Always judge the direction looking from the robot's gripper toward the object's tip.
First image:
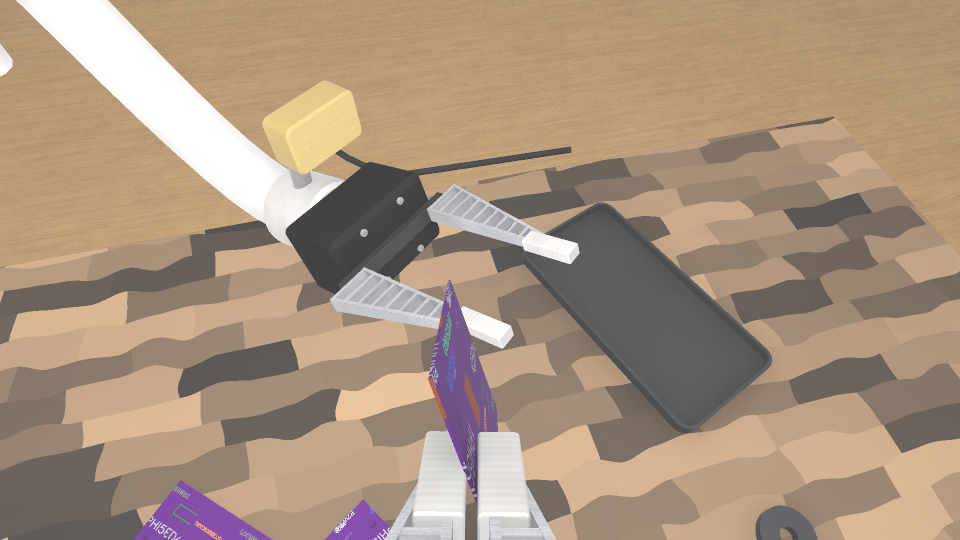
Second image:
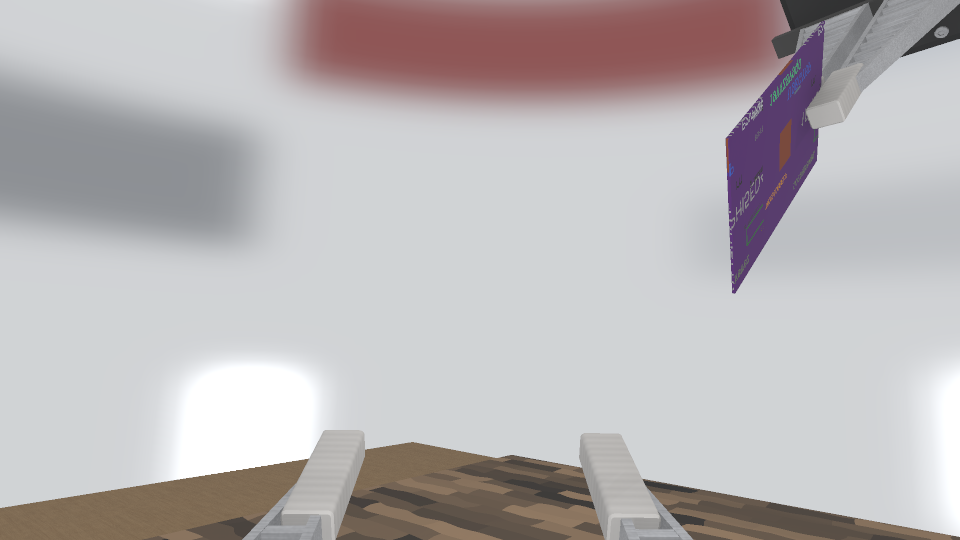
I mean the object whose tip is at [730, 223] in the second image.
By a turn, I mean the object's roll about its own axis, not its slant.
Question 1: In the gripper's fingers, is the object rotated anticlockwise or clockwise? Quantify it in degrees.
anticlockwise, 20°
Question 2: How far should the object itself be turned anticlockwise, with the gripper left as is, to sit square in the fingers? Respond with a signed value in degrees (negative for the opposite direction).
-20
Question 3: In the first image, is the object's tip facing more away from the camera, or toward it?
away
